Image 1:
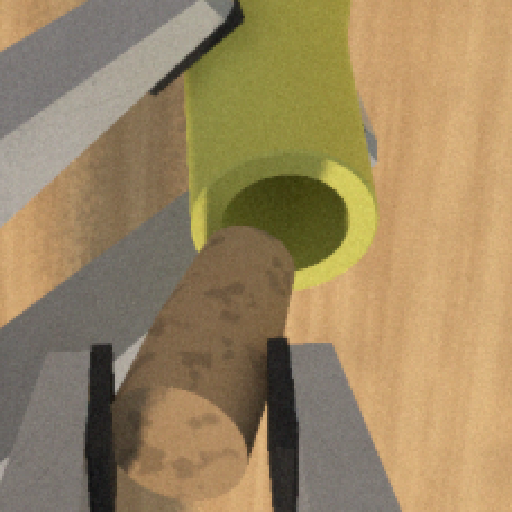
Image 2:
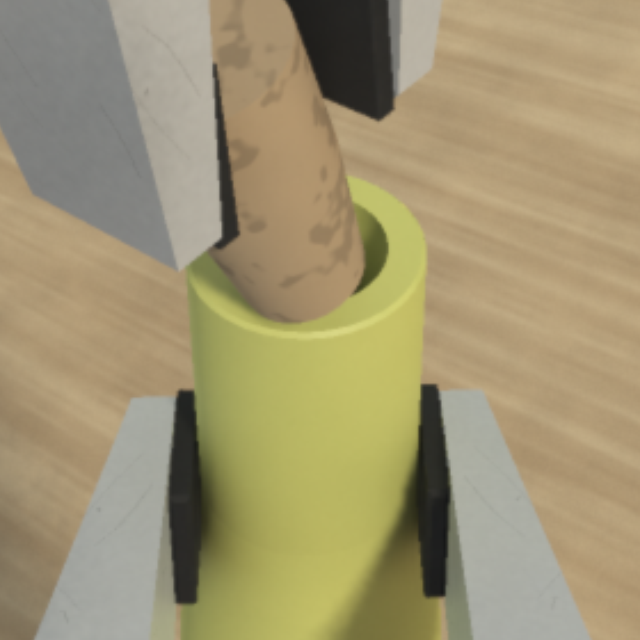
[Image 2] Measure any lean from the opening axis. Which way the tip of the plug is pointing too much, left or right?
It points too much to the right.

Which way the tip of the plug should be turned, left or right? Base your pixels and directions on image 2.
It should be turned to the left.

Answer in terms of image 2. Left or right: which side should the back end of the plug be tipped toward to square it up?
Right

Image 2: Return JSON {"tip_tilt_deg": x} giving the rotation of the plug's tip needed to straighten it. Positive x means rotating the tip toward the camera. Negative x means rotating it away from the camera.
{"tip_tilt_deg": 11}

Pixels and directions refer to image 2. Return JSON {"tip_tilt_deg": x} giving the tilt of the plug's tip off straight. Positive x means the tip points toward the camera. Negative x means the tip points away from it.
{"tip_tilt_deg": -11}

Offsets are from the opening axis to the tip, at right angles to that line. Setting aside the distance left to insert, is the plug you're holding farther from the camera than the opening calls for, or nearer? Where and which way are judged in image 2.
Nearer
